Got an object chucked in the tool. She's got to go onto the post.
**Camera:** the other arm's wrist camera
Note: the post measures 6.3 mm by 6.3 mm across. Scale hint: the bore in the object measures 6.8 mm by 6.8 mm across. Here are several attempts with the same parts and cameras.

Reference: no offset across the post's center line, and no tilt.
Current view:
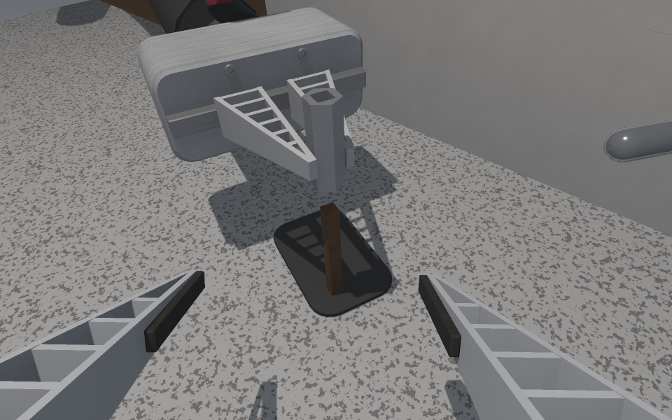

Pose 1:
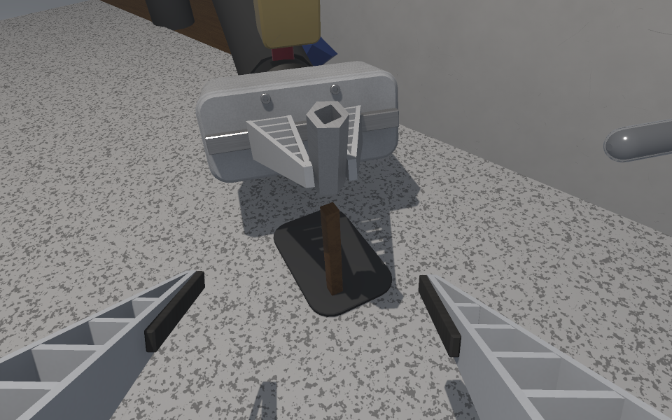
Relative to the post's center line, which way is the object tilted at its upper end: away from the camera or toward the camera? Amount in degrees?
toward, 15°
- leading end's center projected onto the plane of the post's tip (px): [329, 206]
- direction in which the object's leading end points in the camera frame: [-0.01, 0.54, 0.84]

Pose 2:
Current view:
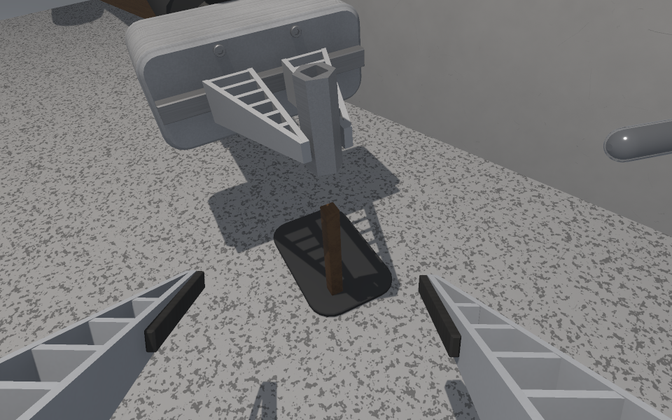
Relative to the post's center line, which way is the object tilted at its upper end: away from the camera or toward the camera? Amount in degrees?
toward, 1°
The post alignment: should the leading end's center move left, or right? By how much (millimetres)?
right, 0.8 mm
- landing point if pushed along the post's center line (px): [327, 212]
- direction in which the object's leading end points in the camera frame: [0.07, 0.73, 0.68]

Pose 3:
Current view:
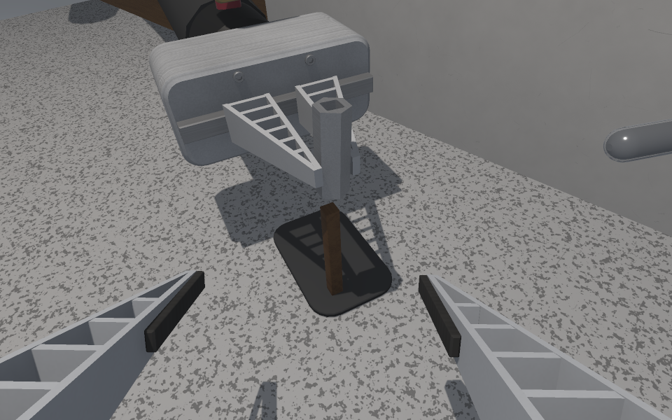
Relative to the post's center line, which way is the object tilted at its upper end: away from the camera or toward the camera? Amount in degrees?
away, 2°
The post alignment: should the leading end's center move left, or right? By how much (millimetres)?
left, 1.5 mm
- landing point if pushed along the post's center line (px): [333, 208]
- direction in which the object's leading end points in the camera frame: [0.00, 0.77, 0.64]

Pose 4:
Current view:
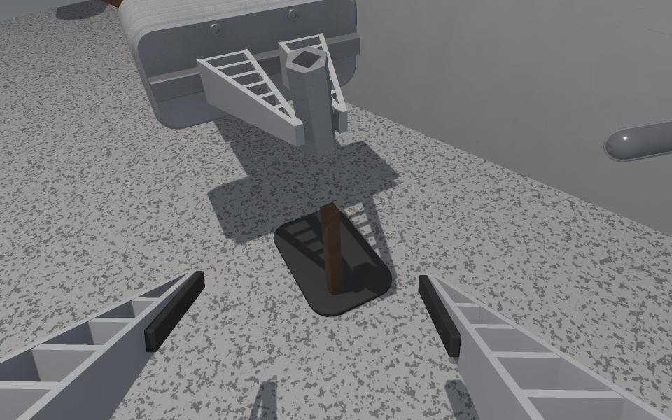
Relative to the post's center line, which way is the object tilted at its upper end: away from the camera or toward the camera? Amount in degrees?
toward, 13°
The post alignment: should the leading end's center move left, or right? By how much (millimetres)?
right, 2.2 mm
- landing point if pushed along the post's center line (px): [323, 201]
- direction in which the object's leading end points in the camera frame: [0.08, 0.57, 0.82]

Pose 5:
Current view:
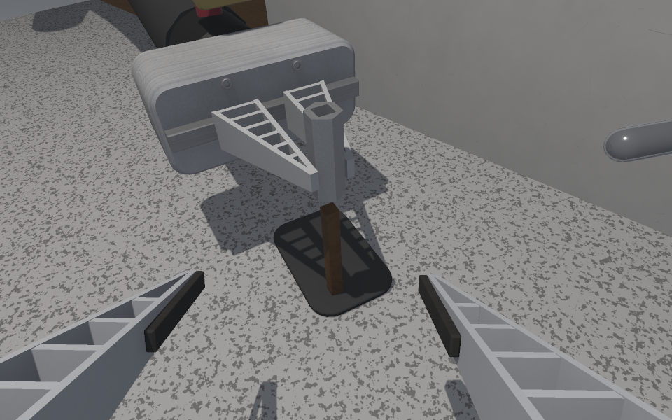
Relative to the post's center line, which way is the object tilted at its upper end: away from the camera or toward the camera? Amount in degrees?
0°
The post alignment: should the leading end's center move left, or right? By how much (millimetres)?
right, 0.1 mm
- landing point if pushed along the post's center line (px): [329, 208]
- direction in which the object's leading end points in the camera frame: [0.04, 0.74, 0.67]

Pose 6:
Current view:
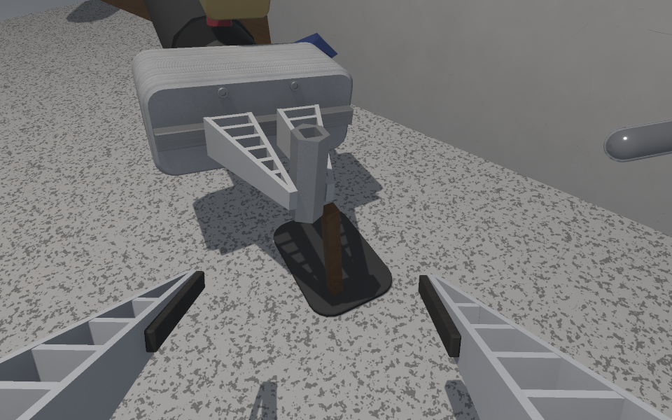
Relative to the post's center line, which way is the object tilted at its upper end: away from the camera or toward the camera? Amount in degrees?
away, 3°
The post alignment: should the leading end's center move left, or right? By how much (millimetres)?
right, 10.1 mm
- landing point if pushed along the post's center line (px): [306, 217]
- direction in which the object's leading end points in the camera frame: [-0.09, 0.78, 0.62]

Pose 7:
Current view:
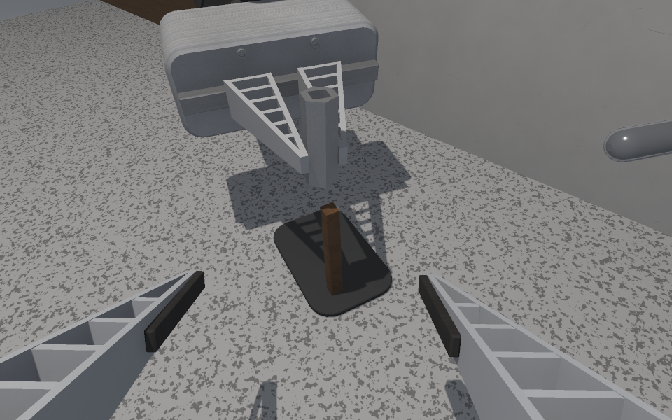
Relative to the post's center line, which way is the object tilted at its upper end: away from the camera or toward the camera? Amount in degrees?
away, 1°
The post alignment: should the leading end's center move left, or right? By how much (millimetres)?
right, 2.8 mm
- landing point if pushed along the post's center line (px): [322, 199]
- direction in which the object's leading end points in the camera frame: [-0.01, 0.76, 0.65]
